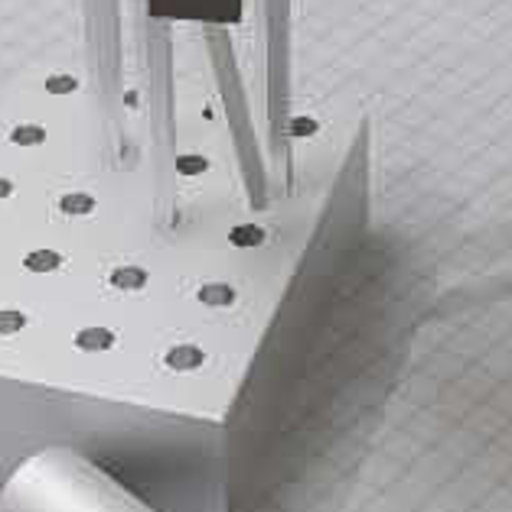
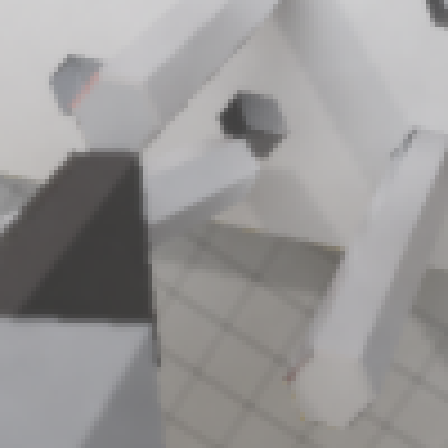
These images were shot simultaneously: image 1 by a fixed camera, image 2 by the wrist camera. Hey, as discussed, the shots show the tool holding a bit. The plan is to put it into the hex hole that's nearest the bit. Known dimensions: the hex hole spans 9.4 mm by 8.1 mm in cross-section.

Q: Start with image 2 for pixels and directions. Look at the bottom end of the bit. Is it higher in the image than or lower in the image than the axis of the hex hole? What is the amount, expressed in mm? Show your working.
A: Tip at [227, 168], hex hole at [252, 125]
Gap along the axis ≈ 10.1 mm
Pushed straight in, it lands at [246, 142]
Its miss has a component of 17.9 px down in the image
Scale that way ≈ 7.74 px/mm
Offset = 17.9 / 7.74 = 2.3 mm
Final answer: lower, 2.3 mm

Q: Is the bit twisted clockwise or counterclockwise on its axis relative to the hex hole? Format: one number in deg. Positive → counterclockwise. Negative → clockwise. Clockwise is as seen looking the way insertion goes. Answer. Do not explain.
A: 11

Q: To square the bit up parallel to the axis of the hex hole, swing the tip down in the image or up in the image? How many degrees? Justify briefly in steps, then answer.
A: Tip at [227, 168]
20 mm back along its center line: [177, 191]
If it were straight, that would be at [184, 224]
The difference has a component of 32.6 px up in the image
At about 8.72 px/mm, that's 32.6 / 8.72 = 3.7 mm
Its back end leans asin(3.7 / 20) = 11° that way, so its tip points down in the image
Final answer: up, 11 degrees
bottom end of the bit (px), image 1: [255, 204]
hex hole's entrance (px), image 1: [246, 235]
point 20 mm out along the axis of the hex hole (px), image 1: [244, 167]
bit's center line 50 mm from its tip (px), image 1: [208, 31]
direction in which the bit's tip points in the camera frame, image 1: [0.22, 0.84, 0.50]
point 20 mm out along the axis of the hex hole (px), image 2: [213, 175]
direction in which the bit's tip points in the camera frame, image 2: [0.06, -0.06, 1.00]
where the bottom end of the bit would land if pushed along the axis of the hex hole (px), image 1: [255, 238]

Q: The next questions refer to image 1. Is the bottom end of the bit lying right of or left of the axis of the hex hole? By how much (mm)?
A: right, 2.2 mm

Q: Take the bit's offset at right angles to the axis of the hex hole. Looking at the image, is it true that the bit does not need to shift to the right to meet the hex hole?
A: Yes
